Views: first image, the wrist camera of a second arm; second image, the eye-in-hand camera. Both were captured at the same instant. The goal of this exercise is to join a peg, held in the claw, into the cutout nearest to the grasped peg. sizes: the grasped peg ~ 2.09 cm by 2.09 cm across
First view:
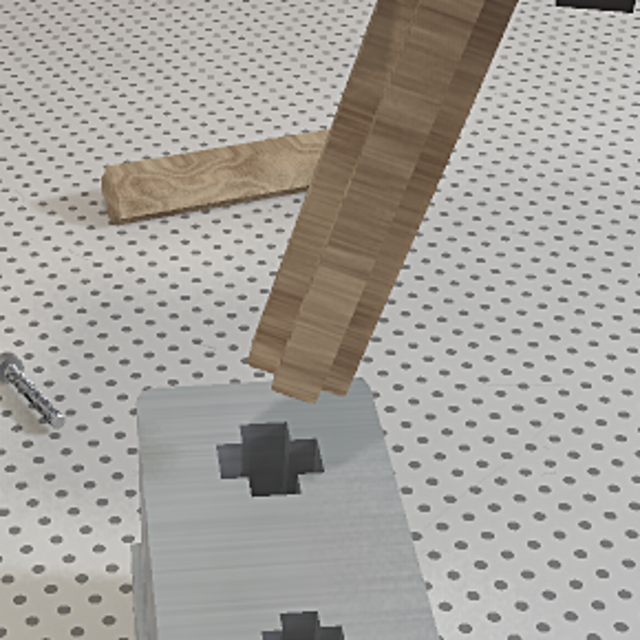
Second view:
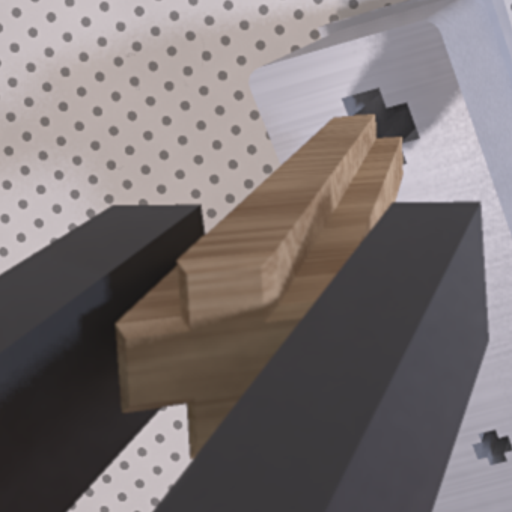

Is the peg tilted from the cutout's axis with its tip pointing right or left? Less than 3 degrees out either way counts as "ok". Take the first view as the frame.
Left
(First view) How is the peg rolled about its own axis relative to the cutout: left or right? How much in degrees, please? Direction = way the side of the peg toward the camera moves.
Left, 15.5 degrees
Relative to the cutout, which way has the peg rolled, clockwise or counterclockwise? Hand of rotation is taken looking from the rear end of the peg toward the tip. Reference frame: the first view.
Clockwise
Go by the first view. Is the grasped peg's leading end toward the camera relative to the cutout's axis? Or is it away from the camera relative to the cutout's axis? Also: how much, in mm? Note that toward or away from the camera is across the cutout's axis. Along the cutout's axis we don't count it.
Away, 0.7 mm
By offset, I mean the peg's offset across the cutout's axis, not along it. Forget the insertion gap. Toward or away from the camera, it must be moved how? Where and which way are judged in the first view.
Toward the camera
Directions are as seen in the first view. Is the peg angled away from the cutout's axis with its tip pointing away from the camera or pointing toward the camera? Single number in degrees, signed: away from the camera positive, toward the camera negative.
-7.4
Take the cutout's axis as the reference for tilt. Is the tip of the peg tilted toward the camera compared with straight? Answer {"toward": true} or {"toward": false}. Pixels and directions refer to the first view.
{"toward": true}
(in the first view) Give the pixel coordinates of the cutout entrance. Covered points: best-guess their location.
[269, 458]
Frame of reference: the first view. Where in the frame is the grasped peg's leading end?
[296, 372]
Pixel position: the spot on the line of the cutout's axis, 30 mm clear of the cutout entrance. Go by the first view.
[276, 351]
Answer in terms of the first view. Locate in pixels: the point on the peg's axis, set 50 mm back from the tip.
[385, 150]
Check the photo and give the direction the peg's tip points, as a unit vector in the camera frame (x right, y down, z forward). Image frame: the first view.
[-0.26, 0.72, 0.64]
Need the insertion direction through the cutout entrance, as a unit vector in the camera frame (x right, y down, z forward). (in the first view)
[0.00, 0.67, 0.74]
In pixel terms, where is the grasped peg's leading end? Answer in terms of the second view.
[357, 158]
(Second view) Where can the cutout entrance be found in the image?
[374, 131]
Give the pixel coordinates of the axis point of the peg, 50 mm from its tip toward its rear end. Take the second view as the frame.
[323, 211]
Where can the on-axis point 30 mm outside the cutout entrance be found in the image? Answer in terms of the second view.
[330, 171]
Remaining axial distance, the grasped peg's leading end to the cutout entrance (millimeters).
24.3 mm
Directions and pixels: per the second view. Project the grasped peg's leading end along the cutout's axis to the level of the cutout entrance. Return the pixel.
[389, 127]
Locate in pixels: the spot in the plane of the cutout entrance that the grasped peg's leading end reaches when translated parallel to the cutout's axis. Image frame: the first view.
[289, 457]
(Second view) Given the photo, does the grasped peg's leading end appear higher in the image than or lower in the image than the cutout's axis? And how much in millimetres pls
Higher, 1.1 mm
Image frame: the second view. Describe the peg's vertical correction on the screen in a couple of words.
Move it down
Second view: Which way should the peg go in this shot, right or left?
It should go left.
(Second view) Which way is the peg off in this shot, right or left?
It's off to the right.
